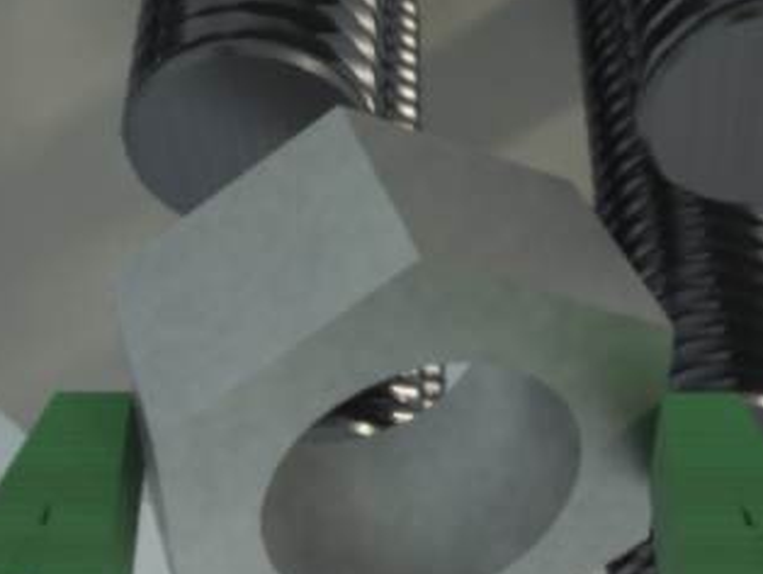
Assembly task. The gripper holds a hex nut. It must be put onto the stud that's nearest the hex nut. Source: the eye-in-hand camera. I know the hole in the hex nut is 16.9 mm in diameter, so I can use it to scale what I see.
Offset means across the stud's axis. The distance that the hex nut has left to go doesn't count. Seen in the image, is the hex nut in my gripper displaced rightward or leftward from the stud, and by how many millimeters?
Rightward, 6.3 mm
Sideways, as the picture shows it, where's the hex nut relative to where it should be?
Too far right
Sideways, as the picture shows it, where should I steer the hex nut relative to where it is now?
Further left
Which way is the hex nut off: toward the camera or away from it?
Away from the camera, 1.7 mm.
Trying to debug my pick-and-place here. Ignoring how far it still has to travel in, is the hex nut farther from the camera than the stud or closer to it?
Farther
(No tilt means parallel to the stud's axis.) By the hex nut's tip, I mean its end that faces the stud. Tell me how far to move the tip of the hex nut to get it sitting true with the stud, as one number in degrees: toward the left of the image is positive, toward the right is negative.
-16.2°
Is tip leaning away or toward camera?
away
